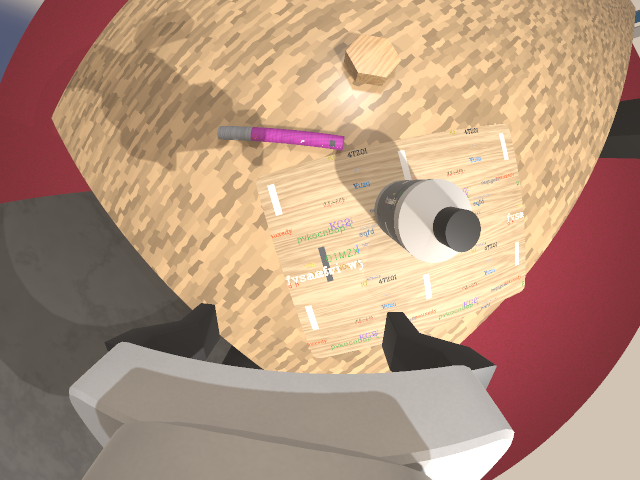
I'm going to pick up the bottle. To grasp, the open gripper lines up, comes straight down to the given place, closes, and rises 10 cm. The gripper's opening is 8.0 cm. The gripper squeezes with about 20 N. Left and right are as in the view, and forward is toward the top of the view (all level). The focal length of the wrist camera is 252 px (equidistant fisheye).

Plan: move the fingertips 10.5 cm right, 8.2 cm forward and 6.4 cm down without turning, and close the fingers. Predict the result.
The fingers miss it, and close on air.

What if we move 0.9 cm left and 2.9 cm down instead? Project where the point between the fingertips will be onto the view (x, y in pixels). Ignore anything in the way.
[286, 301]

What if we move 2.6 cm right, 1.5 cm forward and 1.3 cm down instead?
[353, 289]

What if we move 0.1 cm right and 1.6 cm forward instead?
[300, 298]

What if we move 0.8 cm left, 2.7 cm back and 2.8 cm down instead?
[291, 341]

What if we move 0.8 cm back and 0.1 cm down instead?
[299, 342]

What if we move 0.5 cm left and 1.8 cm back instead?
[290, 358]

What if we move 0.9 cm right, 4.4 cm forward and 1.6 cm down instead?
[319, 229]

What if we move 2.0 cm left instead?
[257, 327]
